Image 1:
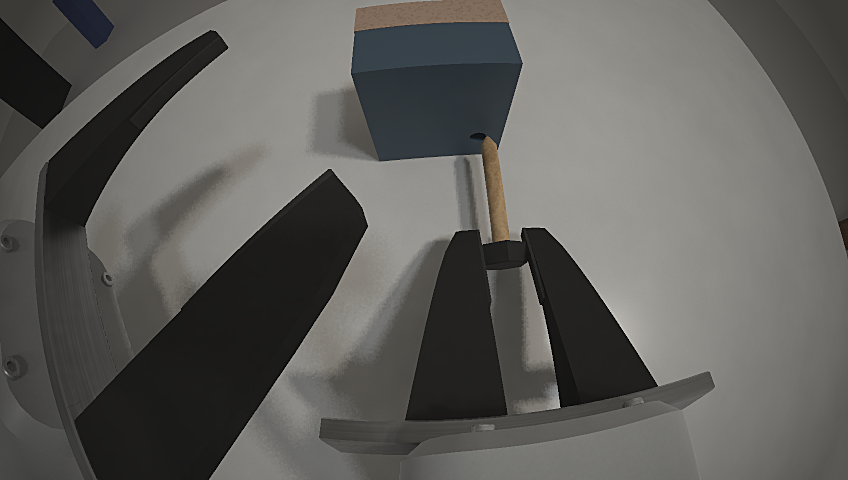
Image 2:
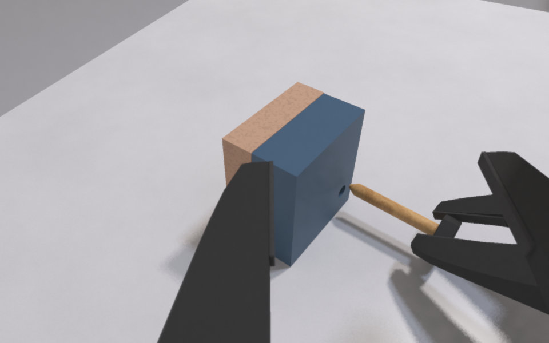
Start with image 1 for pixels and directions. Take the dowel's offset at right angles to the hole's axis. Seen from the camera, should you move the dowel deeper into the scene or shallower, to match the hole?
Deeper

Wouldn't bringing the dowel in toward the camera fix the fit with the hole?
No

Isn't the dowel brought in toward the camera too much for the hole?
Yes

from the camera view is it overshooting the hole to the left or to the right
to the right
